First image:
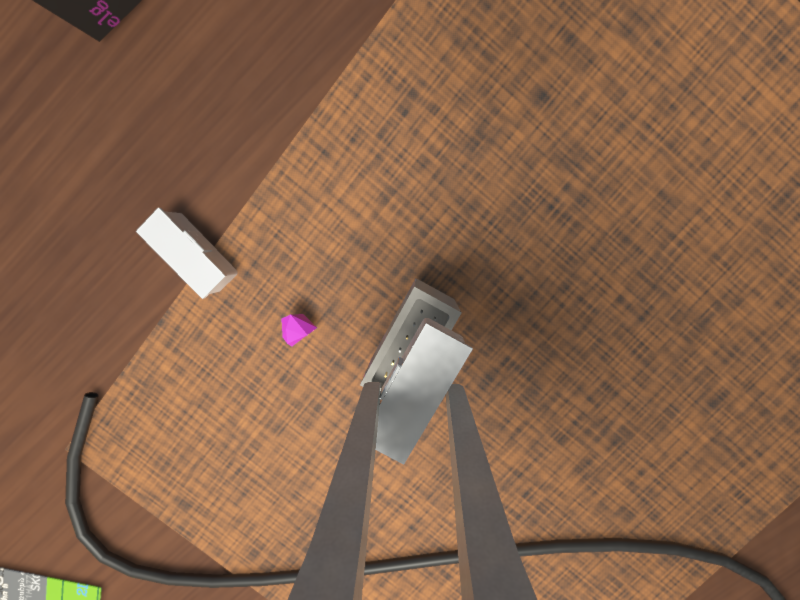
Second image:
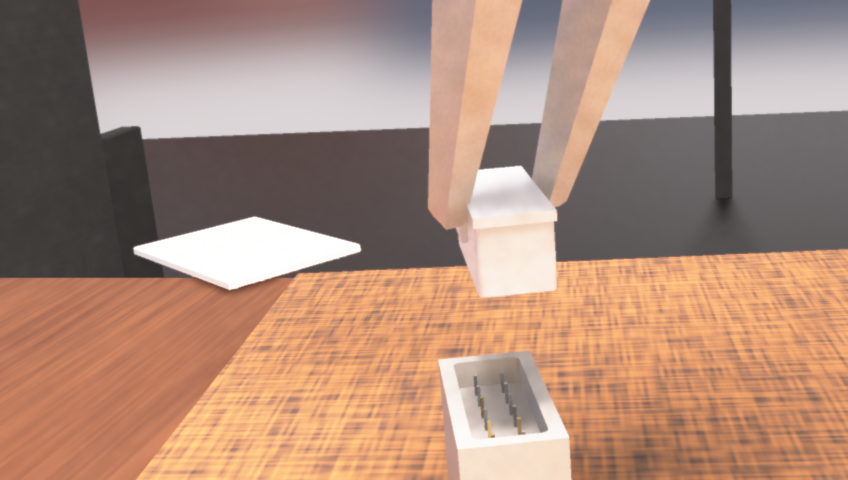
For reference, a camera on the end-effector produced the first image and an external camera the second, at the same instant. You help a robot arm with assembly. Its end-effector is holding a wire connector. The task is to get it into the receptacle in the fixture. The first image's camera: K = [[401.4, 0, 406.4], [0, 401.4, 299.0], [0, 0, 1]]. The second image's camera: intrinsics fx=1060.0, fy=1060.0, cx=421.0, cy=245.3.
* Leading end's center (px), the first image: x=415, y=377
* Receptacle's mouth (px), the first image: x=409, y=349
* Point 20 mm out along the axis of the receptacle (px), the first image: x=408, y=365
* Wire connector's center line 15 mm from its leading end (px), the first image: x=414, y=395
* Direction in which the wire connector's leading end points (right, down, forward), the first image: [0.04, -0.15, 0.99]
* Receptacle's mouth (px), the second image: x=497, y=394
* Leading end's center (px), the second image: x=504, y=265
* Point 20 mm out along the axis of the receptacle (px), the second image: x=490, y=303
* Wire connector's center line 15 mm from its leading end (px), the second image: x=499, y=191
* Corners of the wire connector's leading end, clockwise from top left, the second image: x=458, y=243, x=524, y=236, x=558, y=291, x=479, y=299
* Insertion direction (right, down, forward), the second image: [0.08, 0.96, 0.27]
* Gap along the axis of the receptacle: 2.78 cm
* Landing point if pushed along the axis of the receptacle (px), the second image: x=512, y=393
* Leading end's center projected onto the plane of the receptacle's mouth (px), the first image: x=416, y=354
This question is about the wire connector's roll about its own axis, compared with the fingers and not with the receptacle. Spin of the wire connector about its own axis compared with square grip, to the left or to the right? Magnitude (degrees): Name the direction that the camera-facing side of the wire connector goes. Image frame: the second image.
Left, 27.4 degrees
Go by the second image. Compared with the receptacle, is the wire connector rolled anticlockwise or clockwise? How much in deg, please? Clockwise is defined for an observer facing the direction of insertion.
0.0 degrees
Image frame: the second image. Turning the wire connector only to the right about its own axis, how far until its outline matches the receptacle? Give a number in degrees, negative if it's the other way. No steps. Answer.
0.0
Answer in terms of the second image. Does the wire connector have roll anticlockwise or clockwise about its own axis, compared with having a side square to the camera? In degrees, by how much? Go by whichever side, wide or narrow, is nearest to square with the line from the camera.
Anticlockwise, 6.9 degrees
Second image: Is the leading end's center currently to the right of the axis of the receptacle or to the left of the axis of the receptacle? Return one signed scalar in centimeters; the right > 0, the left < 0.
0.32
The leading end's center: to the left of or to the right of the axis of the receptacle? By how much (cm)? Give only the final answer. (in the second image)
Right, 0.32 cm
